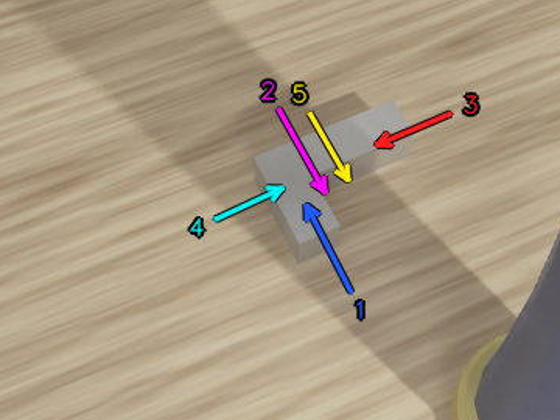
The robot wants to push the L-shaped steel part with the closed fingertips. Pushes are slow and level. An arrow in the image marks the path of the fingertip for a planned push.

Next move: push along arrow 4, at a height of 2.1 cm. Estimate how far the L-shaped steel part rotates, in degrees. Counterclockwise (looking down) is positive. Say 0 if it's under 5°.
0
